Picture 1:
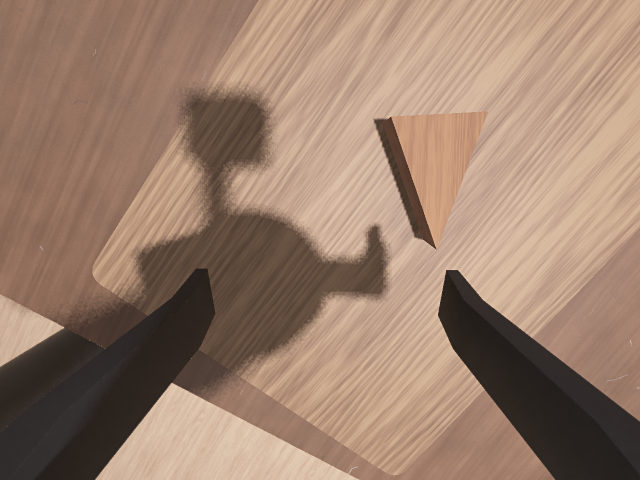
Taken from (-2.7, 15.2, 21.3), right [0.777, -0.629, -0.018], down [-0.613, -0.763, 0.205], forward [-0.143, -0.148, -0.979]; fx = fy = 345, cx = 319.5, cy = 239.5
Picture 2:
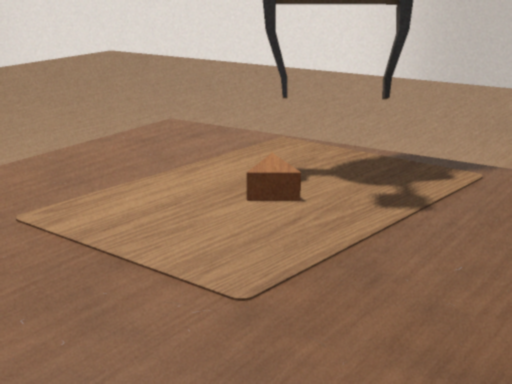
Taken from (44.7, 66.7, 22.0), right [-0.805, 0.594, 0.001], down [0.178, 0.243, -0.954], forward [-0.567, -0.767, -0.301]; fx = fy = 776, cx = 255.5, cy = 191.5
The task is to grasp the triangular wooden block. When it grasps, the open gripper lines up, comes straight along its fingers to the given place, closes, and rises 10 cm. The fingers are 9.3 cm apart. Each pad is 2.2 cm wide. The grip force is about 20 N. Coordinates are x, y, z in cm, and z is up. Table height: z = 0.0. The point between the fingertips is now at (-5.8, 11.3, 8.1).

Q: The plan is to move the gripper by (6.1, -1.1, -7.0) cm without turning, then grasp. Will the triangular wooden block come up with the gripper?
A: Yes

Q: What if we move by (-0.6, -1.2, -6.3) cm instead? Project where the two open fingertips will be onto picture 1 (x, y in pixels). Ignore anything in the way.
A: (251, 275) and (409, 276)

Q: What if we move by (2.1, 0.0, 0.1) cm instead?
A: (250, 260) and (487, 261)

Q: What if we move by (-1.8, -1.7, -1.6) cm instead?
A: (219, 329) and (419, 331)

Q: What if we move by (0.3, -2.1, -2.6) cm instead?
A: (262, 301) and (453, 302)
